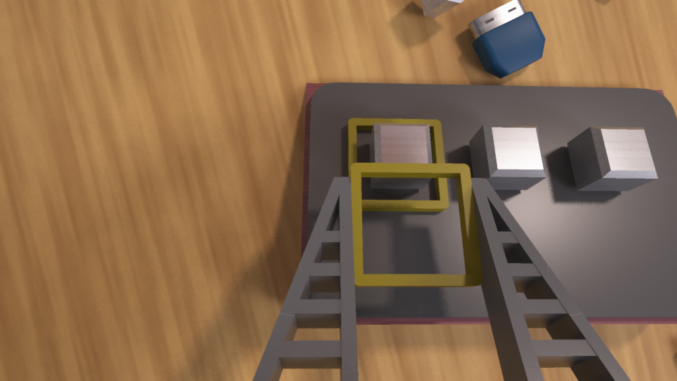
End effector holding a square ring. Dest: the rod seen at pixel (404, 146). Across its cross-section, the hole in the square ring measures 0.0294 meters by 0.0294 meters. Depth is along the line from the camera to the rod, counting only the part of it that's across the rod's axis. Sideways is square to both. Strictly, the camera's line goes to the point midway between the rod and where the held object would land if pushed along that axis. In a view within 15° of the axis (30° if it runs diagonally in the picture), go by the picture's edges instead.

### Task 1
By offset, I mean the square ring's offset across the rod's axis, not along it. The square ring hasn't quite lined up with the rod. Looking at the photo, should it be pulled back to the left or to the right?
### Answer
It should be pulled back to the left.
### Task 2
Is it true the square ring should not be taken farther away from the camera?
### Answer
No
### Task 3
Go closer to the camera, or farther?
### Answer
Farther.
